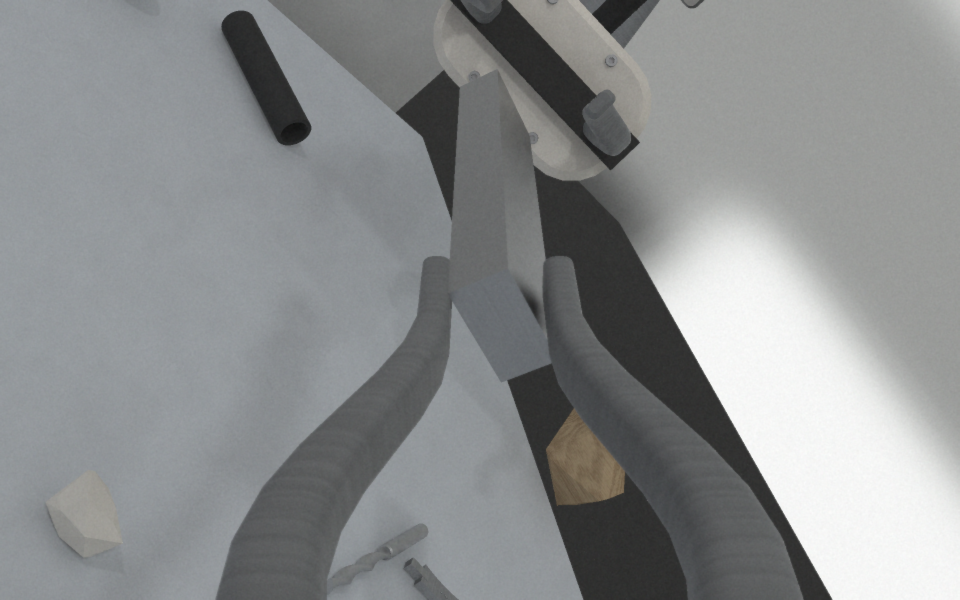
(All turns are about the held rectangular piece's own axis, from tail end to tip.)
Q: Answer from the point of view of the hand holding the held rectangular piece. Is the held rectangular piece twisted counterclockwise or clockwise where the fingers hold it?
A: counterclockwise

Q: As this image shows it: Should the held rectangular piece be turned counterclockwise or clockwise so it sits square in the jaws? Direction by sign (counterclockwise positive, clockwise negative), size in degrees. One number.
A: -26
